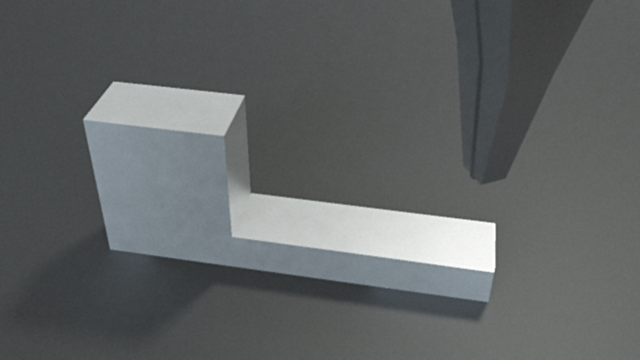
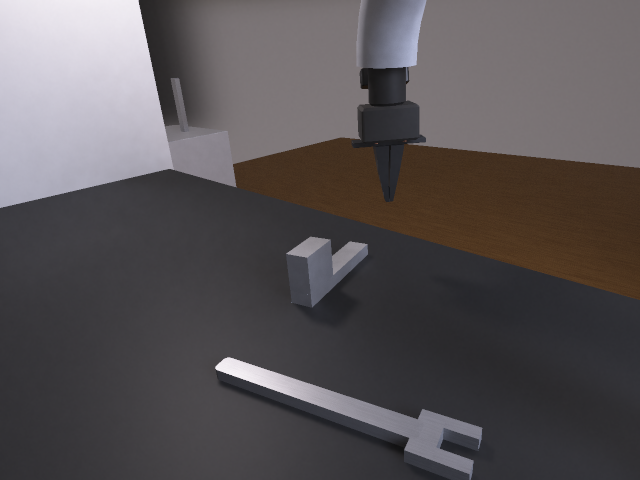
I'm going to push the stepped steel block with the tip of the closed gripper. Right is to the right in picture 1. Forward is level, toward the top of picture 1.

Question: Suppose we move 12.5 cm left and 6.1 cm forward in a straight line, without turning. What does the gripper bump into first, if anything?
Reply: Nothing
